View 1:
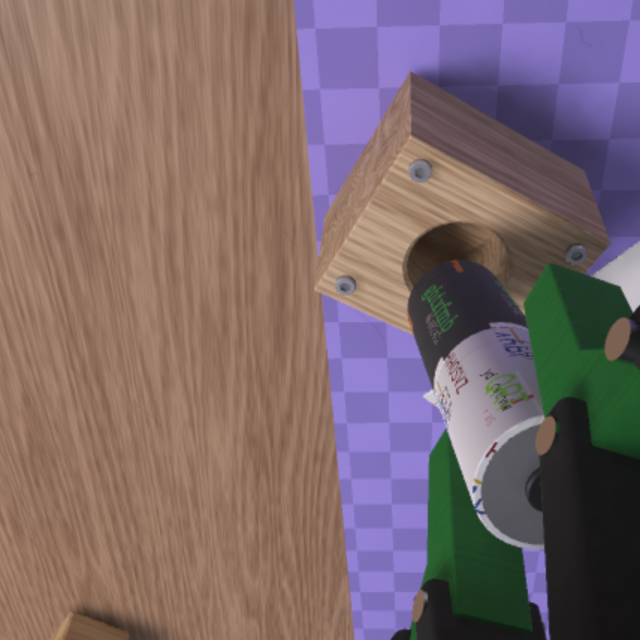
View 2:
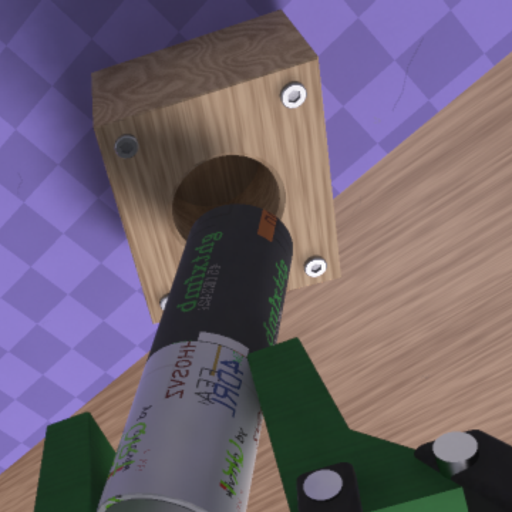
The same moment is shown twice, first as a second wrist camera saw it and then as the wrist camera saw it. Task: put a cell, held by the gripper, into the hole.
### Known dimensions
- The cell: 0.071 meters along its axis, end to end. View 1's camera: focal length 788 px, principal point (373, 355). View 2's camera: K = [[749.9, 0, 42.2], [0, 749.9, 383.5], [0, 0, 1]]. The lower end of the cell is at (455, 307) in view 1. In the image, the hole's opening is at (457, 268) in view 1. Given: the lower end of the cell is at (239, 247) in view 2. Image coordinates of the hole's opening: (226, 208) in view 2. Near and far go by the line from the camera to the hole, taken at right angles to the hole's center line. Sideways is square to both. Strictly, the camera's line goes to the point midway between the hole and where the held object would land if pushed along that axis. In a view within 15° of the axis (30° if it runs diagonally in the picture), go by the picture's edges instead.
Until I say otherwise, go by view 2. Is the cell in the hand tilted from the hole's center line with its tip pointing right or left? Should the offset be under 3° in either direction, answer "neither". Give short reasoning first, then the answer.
Tip at (239, 247)
50 mm back along its center line: (191, 434)
If it were straight, that would be at (293, 413)
The difference has a component of 104.4 px left
At about 6.55 px/mm, that's 104.4 / 6.55 = 15.9 mm
Its tail end leans asin(15.9 / 50) = 19° that way, so its tip points right
Answer: right
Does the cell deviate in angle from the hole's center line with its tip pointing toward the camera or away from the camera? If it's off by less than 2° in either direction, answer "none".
none
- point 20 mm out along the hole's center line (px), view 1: (462, 323)
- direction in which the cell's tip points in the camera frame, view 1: [-0.08, -0.39, 0.92]
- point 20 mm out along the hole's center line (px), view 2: (241, 255)
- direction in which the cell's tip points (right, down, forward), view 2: [0.32, -0.72, 0.62]
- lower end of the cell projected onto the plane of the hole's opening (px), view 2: (228, 212)
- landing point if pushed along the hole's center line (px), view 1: (452, 267)
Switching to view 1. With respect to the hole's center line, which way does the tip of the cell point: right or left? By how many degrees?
9° left
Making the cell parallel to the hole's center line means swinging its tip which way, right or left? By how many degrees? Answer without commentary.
9° right
